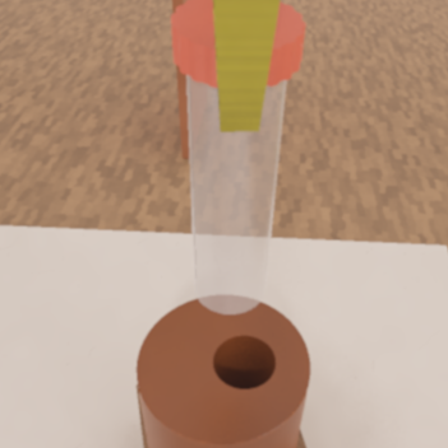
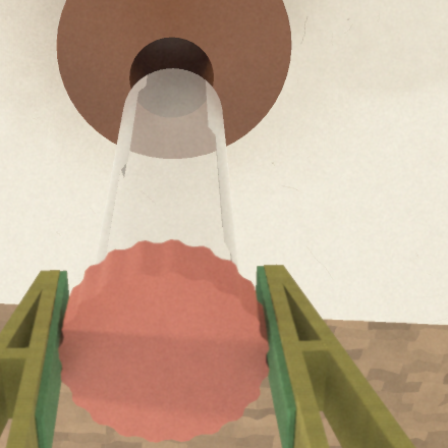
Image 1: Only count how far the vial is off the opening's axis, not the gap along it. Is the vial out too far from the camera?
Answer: No
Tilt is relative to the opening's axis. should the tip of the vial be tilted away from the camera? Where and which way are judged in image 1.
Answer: no
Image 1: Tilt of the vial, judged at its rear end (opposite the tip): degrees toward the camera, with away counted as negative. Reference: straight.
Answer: 2°
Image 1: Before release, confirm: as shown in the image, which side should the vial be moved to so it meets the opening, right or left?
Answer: Right
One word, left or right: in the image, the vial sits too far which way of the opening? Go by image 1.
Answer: left
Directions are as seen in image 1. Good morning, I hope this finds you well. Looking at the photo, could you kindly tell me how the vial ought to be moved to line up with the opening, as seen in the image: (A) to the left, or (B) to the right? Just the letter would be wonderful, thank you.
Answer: B
